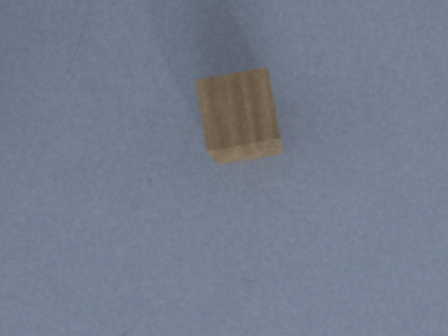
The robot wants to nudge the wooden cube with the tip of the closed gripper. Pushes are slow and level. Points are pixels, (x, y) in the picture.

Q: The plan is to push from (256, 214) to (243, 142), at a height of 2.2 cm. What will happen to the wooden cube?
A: It slides along with almost no turn.
